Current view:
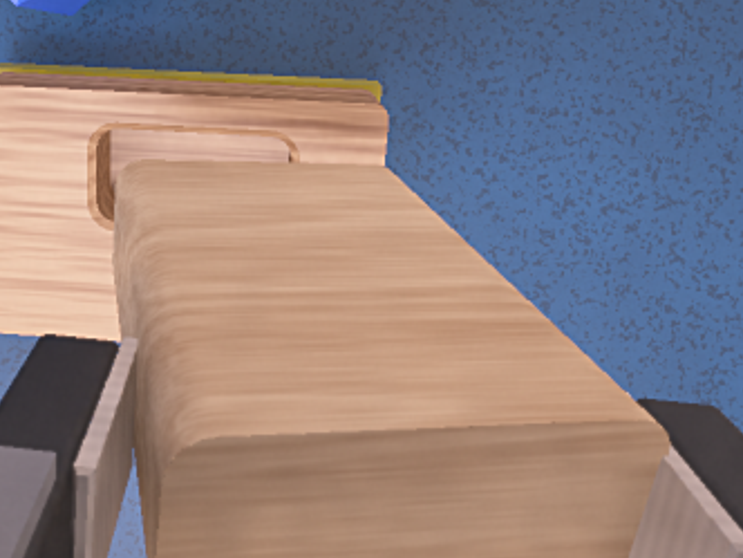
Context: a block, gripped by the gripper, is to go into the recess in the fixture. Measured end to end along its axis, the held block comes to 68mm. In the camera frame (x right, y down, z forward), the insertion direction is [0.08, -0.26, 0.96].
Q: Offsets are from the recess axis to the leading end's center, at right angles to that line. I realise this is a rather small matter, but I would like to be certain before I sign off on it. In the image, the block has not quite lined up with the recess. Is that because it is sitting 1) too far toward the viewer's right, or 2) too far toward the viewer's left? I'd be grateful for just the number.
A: 1
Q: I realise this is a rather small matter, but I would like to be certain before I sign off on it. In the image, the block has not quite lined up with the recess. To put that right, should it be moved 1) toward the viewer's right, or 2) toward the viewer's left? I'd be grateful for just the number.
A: 2
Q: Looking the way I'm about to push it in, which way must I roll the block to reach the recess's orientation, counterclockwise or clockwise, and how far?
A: Counterclockwise, 2°.
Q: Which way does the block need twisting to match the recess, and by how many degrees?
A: Counterclockwise, 2°
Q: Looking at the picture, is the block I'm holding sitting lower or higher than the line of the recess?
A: higher
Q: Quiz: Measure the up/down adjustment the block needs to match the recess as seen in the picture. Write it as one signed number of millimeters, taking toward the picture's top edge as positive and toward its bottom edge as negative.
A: -12 mm
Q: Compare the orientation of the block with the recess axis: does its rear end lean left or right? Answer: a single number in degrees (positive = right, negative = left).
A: 14
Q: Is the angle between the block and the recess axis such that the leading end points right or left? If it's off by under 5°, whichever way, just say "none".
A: Left
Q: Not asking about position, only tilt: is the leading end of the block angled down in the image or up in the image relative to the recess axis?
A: Up
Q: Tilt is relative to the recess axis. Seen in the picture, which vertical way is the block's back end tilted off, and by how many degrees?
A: Down, 6°
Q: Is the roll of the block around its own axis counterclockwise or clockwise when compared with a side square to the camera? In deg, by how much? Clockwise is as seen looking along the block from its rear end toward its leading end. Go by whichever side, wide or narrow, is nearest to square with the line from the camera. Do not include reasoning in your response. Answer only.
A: 31° clockwise
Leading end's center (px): [256, 225]
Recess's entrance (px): [191, 182]
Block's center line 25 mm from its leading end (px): [294, 297]
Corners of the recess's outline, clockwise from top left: [94, 129], [293, 139], [287, 234], [94, 223]
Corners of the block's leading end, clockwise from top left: [116, 158], [400, 165], [379, 284], [110, 286]
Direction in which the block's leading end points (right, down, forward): [-0.16, -0.36, 0.92]
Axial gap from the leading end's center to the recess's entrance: 69 mm
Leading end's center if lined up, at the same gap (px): [154, 286]
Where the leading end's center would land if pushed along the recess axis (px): [261, 139]
